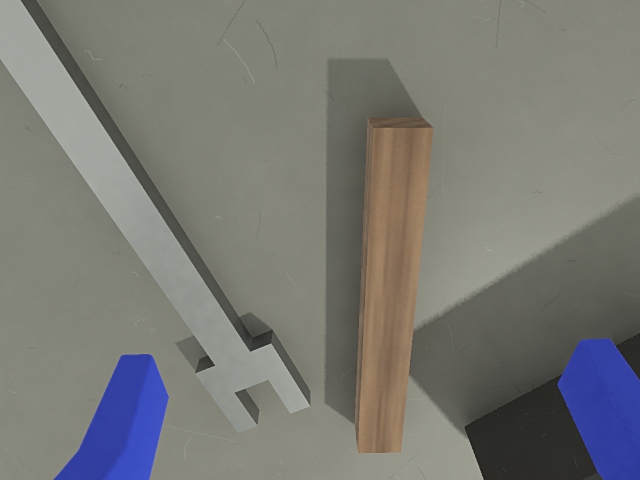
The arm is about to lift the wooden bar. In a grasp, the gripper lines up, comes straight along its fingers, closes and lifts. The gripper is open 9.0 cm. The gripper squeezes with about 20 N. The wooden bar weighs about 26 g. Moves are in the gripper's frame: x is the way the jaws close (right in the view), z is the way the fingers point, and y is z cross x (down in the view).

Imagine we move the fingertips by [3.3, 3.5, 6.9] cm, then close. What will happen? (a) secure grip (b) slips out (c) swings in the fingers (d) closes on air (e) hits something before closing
a

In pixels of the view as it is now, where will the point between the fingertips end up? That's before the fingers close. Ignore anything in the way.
[430, 266]

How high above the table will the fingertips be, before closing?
0.8 cm

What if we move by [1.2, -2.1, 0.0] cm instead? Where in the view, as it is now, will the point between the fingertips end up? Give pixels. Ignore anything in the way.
[428, 306]

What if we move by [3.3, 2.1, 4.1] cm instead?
[456, 296]
